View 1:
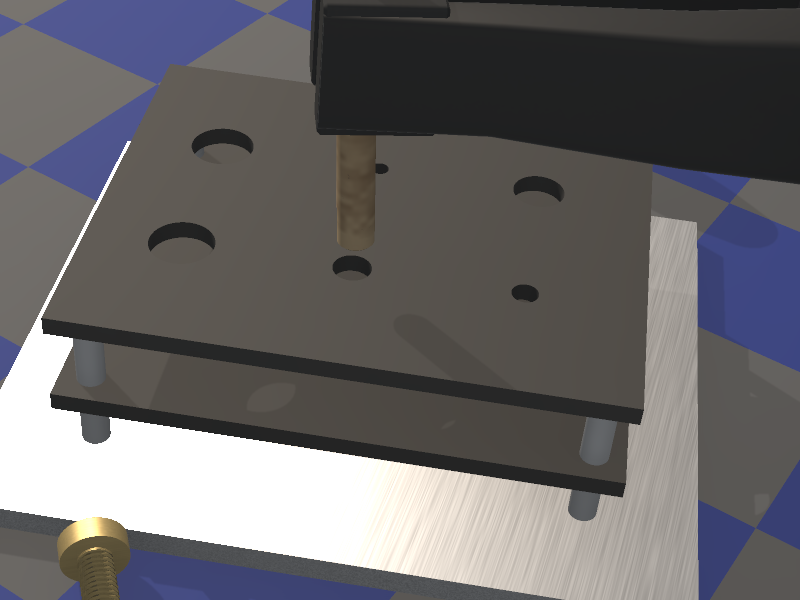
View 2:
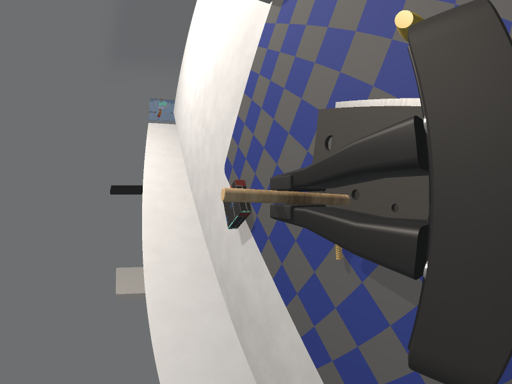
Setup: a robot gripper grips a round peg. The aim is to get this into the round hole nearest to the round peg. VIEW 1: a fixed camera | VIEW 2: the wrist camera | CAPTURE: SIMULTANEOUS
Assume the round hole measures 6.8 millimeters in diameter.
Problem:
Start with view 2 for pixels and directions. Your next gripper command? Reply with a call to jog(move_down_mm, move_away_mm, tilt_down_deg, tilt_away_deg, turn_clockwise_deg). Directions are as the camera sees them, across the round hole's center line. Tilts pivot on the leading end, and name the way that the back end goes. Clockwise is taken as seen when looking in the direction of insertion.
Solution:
jog(-3.2, 0.0, 2, -2, 0)
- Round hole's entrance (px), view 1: (352, 267)
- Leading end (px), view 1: (355, 240)
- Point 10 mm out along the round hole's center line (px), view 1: (355, 221)
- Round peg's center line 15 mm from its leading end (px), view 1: (356, 165)
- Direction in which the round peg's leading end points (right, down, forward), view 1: [-0.02, 0.78, 0.62]
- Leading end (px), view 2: (346, 200)
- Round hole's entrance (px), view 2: (355, 194)
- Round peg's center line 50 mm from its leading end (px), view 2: (273, 196)
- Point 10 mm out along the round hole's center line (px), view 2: (345, 194)
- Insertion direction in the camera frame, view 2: [0.90, 0.00, 0.44]
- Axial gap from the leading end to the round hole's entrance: 8.5 mm
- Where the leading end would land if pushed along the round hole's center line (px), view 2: (355, 200)
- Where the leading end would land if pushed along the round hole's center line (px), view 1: (353, 279)
